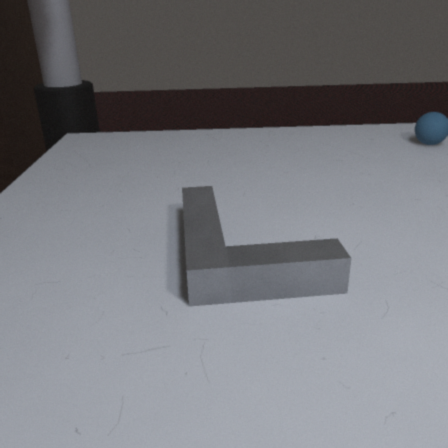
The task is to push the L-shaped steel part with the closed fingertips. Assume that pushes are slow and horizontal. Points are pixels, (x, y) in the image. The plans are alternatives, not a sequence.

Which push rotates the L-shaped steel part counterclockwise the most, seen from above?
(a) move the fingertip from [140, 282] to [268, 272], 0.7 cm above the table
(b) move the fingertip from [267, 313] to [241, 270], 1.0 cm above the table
(a)

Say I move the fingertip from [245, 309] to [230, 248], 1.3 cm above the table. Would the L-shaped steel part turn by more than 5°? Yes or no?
No

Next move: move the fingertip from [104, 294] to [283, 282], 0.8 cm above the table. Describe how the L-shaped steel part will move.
It slides, and turns counterclockwise by about 40° (seen from above).

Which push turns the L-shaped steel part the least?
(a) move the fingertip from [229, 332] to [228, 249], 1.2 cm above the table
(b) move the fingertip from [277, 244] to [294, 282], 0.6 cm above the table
(a)
